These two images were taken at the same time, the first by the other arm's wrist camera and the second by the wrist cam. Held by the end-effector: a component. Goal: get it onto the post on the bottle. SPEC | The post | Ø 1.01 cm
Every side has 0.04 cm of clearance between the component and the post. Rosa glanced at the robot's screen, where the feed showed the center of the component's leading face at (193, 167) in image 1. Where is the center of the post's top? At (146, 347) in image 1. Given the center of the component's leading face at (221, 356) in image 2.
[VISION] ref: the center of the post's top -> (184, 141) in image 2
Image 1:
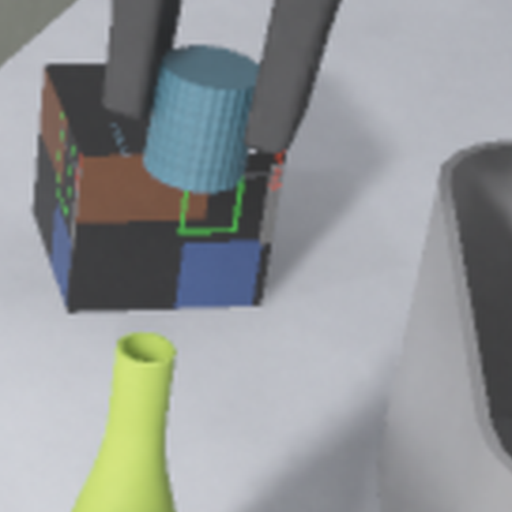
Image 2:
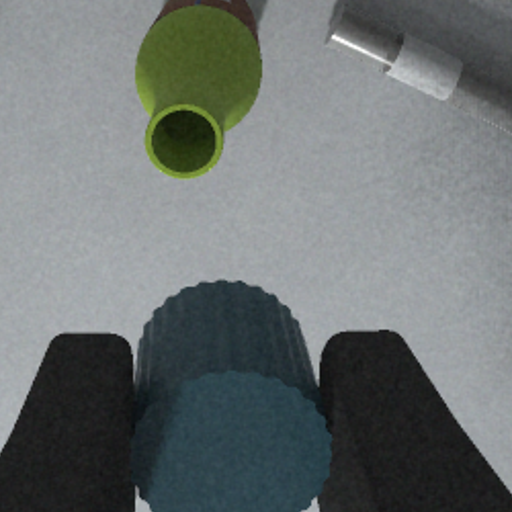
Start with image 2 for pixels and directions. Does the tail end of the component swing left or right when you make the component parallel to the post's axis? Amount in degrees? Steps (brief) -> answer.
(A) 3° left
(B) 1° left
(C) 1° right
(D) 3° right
Leading end at (221, 356)
10 mm back along its center line: (226, 412)
If it were straight, that would be at (219, 414)
The difference has a component of 6.6 px right
At about 12.56 px/mm, that's 6.6 / 12.56 = 0.5 mm
Its tail end leans asin(0.5 / 10) = 3° that way, so its leading end points left
So: A

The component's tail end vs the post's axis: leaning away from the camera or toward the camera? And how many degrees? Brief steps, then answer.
If it were straight, the component would be seen about 28° from end-on
It's seen about 27° from end-on
Its tail end leans 28 - 27 = 1° toward the camera, so its leading end points away from the camera
So: Toward, 1°

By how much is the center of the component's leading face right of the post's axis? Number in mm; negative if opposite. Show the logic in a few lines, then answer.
Leading end at (221, 356), post at (184, 141)
Gap along the axis ≈ 40.6 mm
Pushed straight on, it lands at (226, 209)
Its miss has a component of 49.5 px right
Scale that way ≈ 7.79 px/mm
Offset = 49.5 / 7.79 = 6.4 mm
So: 6.4

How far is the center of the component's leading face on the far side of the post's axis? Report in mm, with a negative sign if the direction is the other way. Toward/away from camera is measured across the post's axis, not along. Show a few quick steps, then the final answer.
Image 2: leading end at (221, 356), post at (184, 141)
Image 1: leading end at (193, 167), post at (146, 347)
Let g be the gap along the axis, d the offset away from image 2's camera, and s the offset to the right in image 2
s ≈ 6.3 mm
In image 2 it looks 18.1 mm out along the axis: 0.26 g + 0.96 d - 0.1 s = 18.1
In image 1 it looks 28.0 mm out along the axis: 0.83 g - 0.54 d - 0.16 s = 28.0
Solving: g = 40.5 mm, d = 8.5 mm
So: 8.5
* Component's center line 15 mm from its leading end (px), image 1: (211, 79)
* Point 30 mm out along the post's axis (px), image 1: (165, 194)
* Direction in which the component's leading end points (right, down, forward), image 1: [-0.08, 0.85, 0.52]
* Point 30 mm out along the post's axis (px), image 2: (167, 221)
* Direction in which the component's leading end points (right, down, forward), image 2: [-0.03, -0.20, 0.98]
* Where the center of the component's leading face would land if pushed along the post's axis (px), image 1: (164, 384)
